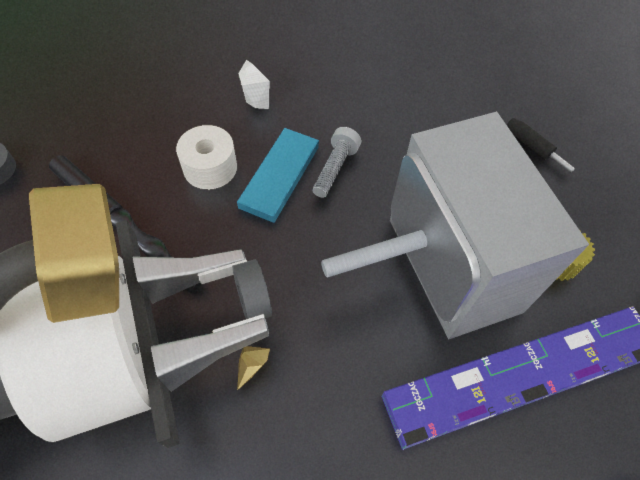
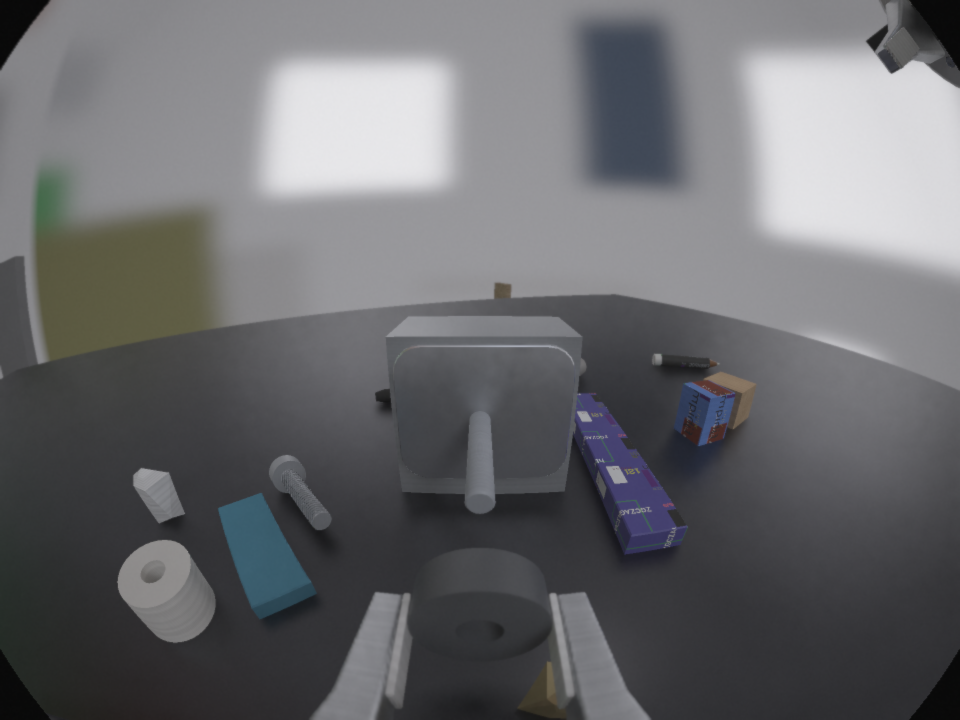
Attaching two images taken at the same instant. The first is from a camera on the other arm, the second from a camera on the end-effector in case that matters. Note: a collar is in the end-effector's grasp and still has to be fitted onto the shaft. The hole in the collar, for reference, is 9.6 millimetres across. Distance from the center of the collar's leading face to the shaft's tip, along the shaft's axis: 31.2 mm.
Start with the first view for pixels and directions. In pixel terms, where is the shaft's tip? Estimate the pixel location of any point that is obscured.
(324, 269)

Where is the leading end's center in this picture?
(263, 287)

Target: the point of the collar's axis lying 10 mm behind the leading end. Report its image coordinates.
(243, 293)

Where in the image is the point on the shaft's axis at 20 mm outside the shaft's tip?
(285, 281)

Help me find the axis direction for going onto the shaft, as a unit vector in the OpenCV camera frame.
[0.94, -0.28, 0.18]

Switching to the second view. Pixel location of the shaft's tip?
(480, 504)

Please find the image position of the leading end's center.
(480, 590)

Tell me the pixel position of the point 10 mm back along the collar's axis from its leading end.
(479, 625)

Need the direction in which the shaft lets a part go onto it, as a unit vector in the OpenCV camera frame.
[0.00, -0.29, 0.96]

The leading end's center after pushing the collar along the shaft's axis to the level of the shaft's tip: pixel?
(480, 503)

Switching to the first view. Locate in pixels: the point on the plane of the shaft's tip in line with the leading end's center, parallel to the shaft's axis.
(324, 268)

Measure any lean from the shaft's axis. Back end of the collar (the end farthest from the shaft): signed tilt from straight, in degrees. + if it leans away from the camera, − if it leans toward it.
-3°

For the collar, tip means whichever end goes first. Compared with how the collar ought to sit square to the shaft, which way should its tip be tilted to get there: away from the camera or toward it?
Toward it

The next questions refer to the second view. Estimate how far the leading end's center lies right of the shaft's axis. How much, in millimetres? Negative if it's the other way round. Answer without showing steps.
0.0
